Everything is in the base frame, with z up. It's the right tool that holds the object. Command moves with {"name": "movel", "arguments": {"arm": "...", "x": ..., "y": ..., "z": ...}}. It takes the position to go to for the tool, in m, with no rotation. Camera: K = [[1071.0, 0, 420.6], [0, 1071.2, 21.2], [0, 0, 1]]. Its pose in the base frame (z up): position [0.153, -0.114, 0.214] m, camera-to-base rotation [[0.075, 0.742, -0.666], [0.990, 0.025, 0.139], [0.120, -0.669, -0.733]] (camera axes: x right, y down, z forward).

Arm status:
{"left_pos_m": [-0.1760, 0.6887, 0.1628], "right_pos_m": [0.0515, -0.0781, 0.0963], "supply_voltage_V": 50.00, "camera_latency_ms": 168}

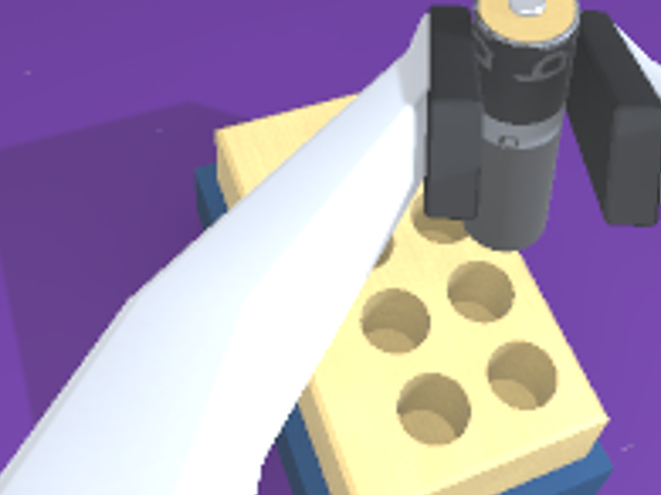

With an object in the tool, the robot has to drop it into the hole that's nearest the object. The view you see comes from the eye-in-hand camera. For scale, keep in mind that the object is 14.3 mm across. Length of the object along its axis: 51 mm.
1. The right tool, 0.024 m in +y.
{"name": "movel", "arguments": {"arm": "right", "x": 0.0515, "y": -0.0541, "z": 0.0963}}

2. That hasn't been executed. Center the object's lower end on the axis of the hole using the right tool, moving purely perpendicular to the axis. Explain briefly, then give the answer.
Now at [0.0515, -0.0781, 0.0963]
Move by [0.0060, -0.0038, 0.0000]
x: 0.0515 + 0.0060 = 0.0575
y: -0.0781 - 0.0038 = -0.0819
z: 0.0963 + 0.0000 = 0.0963
Final answer: {"name": "movel", "arguments": {"arm": "right", "x": 0.0575, "y": -0.0819, "z": 0.0963}}
